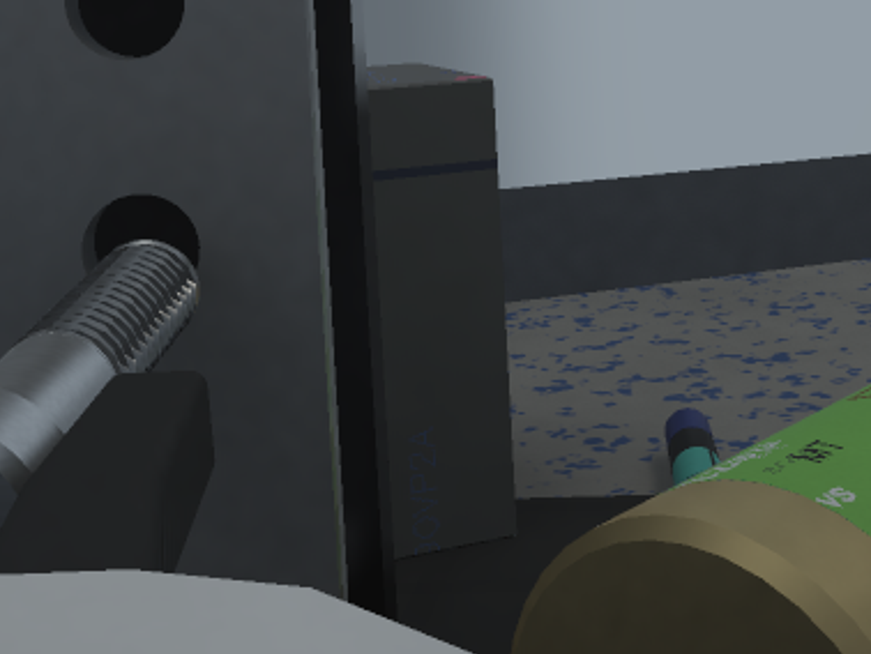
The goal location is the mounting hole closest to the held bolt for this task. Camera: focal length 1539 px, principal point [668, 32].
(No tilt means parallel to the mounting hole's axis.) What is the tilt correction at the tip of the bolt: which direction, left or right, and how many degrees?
Left, 7°
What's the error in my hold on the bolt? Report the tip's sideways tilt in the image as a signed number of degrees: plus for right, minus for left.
7°
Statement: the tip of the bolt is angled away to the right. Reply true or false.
true
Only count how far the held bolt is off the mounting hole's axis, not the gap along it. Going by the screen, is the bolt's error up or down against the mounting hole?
The error is down on the screen.
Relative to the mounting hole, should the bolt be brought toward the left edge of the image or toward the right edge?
It should be brought toward the left edge.
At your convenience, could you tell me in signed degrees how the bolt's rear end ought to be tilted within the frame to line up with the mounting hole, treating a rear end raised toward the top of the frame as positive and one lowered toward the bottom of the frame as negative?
+8°
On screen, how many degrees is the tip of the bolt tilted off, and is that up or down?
8°, up
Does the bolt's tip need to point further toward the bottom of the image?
Yes
